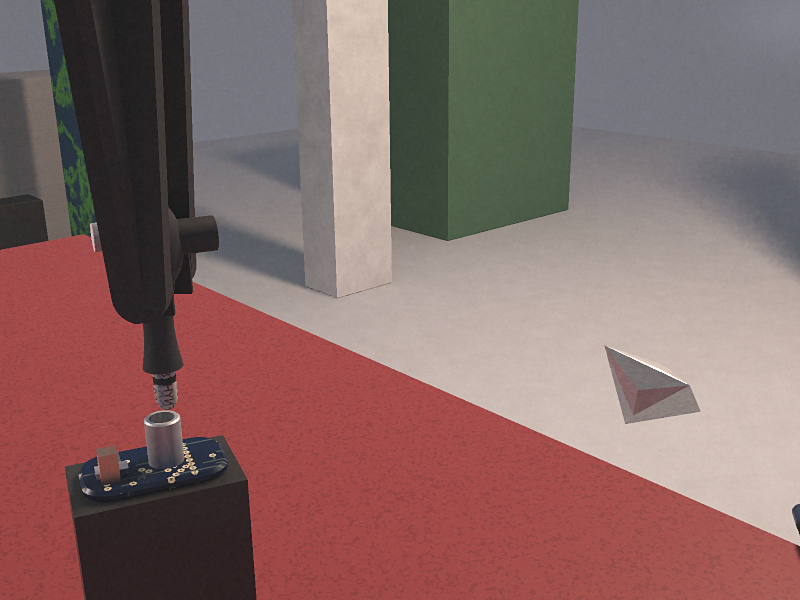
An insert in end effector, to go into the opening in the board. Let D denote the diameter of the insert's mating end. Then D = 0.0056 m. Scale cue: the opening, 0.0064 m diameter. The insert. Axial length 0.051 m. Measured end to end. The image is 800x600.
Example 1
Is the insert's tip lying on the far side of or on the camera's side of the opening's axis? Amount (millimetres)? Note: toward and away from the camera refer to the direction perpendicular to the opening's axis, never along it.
far side, 1.6 mm

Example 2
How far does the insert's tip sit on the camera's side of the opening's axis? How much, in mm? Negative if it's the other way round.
-1.6

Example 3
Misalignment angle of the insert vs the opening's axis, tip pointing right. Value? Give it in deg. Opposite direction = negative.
0

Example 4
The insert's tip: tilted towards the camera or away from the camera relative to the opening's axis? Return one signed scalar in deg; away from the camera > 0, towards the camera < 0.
0

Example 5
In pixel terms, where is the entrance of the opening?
(161, 417)

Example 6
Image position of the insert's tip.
(167, 407)

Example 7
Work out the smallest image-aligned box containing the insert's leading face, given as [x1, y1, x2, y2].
[160, 404, 174, 409]

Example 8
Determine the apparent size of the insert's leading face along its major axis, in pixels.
14 px

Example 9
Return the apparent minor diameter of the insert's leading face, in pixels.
5 px

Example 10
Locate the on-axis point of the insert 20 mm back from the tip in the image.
(159, 333)

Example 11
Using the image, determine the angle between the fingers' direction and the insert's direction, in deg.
0°

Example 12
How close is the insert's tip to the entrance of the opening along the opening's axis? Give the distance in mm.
1.9 mm

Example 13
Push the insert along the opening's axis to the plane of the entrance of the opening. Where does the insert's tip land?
(168, 413)

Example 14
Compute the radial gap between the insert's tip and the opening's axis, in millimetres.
2.3 mm
